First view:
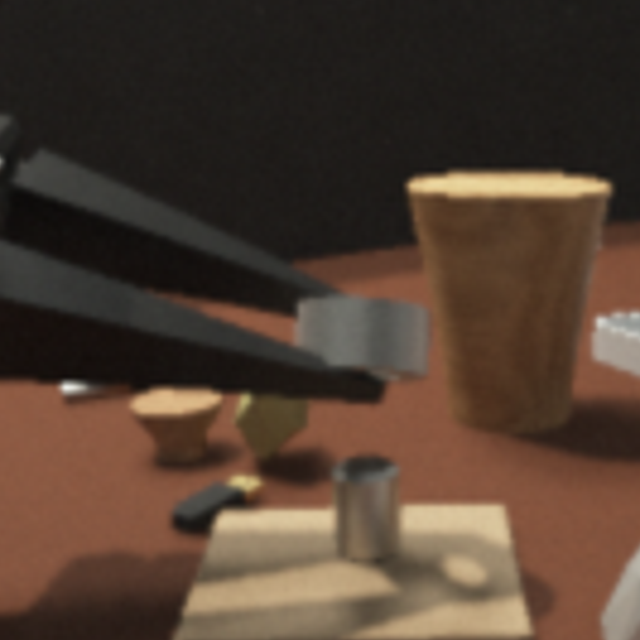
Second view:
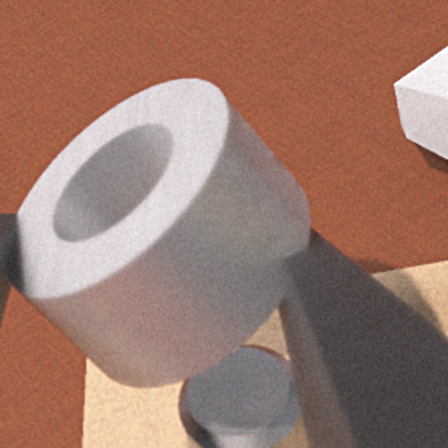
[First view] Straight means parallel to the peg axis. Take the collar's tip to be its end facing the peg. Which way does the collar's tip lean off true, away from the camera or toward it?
Toward
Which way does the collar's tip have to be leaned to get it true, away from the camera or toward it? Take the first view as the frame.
Away
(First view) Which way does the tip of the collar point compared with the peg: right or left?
Left
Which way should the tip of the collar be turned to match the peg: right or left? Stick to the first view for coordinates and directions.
Right
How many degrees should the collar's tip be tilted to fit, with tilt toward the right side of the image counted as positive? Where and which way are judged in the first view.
6°
